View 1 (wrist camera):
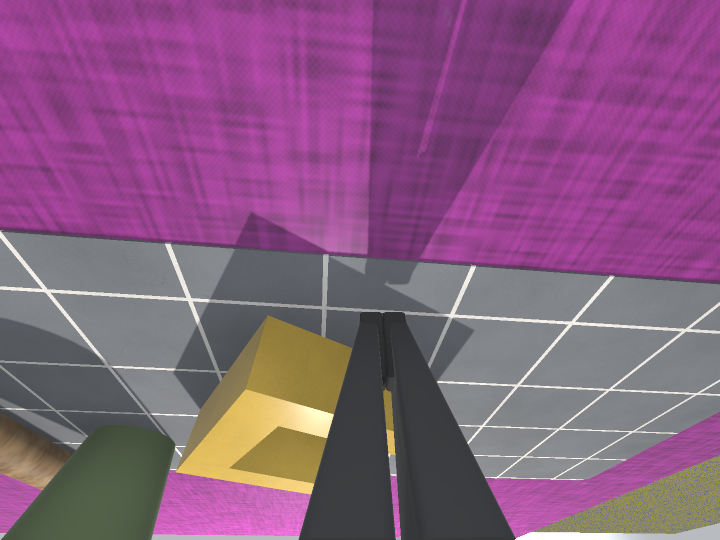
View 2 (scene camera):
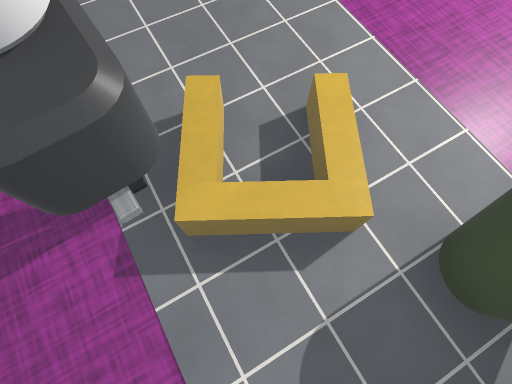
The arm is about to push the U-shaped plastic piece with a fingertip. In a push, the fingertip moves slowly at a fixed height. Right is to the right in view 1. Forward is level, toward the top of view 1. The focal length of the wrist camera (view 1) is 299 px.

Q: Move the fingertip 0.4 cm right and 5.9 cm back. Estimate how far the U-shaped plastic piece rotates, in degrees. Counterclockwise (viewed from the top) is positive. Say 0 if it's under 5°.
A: -16

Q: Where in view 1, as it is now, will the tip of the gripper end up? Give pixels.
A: (384, 391)

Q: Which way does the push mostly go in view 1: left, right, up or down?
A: down

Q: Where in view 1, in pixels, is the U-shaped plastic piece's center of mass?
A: (292, 422)

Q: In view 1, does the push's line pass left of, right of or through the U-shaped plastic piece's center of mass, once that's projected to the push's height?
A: Right of it
